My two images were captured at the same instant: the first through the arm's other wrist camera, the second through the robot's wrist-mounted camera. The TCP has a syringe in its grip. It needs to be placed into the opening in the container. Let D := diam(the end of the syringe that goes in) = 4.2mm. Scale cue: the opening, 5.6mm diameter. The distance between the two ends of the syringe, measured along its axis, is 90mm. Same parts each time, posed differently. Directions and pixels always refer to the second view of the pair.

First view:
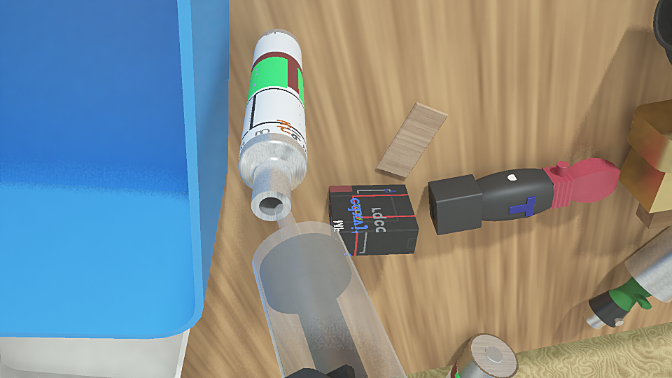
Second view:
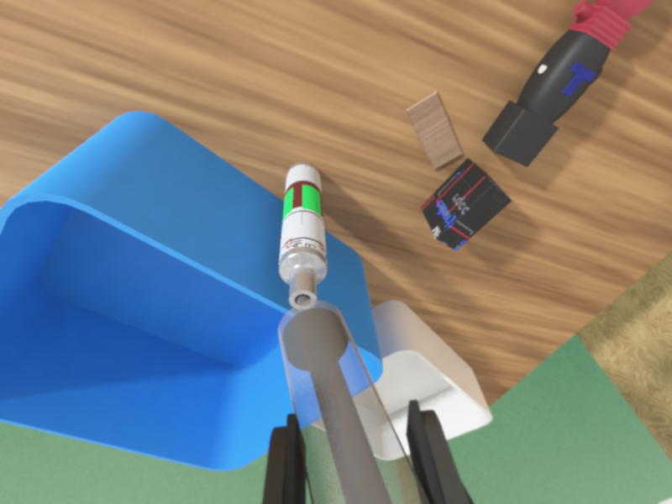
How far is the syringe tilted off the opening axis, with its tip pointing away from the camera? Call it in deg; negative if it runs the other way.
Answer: 11

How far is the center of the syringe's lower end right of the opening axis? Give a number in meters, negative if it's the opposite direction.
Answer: -0.0002

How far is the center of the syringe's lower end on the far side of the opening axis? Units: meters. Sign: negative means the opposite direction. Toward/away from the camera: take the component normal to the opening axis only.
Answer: -0.0031

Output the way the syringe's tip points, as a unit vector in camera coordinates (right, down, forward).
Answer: [-0.27, -0.45, 0.85]

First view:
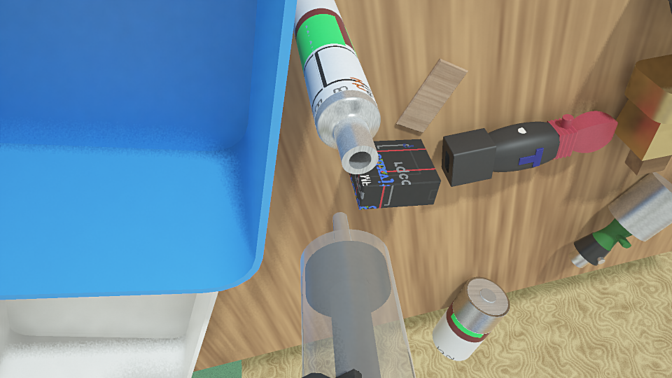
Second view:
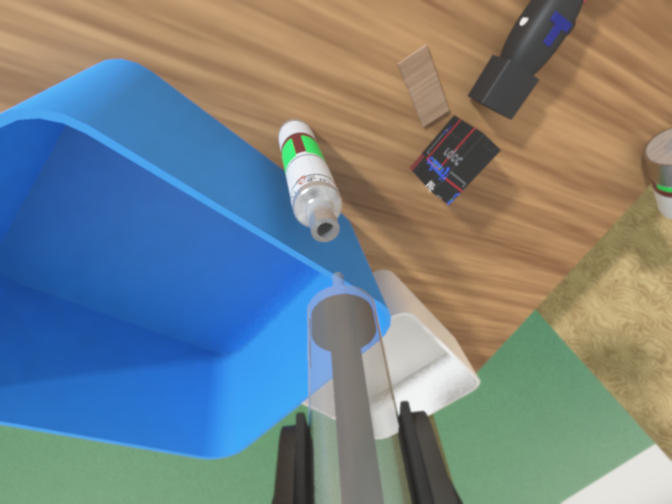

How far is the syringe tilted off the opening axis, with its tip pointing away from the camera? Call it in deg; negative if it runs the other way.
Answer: 0

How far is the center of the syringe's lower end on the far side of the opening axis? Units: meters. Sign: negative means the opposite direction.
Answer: 0.0096

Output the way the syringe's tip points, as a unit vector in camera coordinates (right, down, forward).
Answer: [-0.07, -0.63, 0.78]
